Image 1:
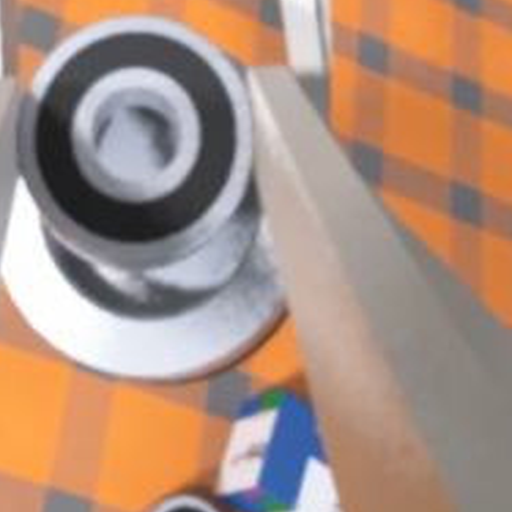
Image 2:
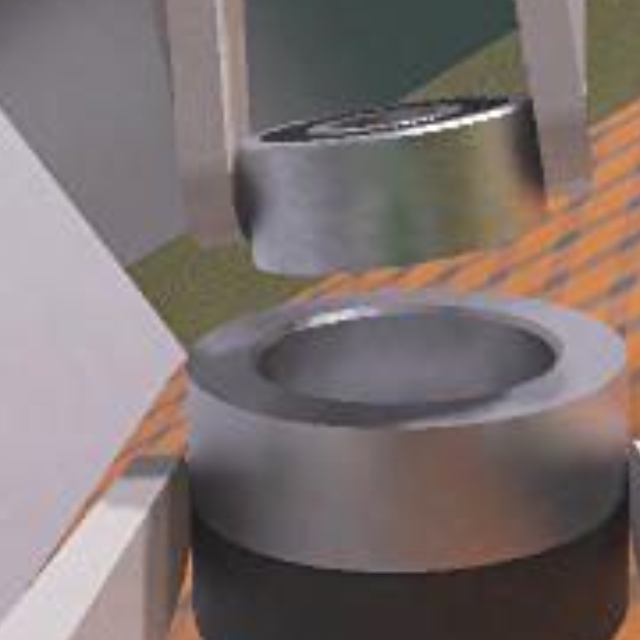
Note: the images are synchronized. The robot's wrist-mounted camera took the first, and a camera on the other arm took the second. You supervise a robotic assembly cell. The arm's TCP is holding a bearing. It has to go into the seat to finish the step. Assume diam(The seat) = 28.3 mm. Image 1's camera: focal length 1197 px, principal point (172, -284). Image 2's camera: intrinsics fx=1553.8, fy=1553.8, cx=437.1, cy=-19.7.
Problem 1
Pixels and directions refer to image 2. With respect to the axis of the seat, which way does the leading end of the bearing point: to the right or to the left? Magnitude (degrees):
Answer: 7.5° right
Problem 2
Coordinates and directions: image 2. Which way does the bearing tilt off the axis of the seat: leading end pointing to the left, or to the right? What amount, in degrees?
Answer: 7.5° right
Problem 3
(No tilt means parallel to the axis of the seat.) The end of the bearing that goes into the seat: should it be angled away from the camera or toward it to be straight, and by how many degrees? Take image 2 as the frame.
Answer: Away from the camera, 3.7°
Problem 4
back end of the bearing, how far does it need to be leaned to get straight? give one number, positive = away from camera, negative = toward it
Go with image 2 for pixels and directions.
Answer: -3.7°
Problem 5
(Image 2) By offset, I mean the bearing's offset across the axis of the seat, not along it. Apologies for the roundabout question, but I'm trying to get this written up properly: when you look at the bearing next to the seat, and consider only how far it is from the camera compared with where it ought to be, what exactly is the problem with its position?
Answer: It's too close to the camera
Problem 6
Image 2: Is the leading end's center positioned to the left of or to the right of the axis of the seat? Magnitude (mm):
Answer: 0 mm
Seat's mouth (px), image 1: (149, 193)
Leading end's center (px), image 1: (136, 148)
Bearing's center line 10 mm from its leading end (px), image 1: (136, 134)
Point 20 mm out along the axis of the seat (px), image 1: (126, 161)
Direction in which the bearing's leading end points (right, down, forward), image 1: [-0.02, 0.48, 0.88]
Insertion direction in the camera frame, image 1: [0.11, 0.52, 0.85]
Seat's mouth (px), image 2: (406, 349)
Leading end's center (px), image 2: (402, 237)
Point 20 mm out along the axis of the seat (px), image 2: (402, 140)
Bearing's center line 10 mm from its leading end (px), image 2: (386, 130)
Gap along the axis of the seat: 11 mm
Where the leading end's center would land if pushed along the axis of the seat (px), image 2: (405, 359)
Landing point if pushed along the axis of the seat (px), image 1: (148, 167)
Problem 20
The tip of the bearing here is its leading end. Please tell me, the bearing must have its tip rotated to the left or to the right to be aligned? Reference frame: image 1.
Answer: To the right.
